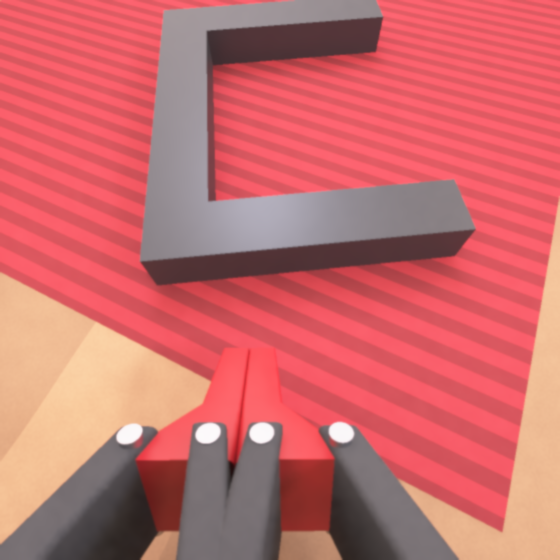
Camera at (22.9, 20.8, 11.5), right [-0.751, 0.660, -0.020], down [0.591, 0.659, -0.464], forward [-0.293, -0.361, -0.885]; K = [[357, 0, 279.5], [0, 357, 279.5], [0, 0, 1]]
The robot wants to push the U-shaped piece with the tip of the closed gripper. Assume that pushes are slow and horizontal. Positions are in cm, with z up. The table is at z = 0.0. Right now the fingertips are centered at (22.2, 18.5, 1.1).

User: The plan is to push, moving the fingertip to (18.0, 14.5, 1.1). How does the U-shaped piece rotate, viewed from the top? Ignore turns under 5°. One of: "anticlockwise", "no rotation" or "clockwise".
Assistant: no rotation

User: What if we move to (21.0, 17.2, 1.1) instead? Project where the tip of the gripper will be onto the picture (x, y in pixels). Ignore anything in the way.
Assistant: (253, 321)

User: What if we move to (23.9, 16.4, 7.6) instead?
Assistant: (6, 243)

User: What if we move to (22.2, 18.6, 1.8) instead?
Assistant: (252, 378)
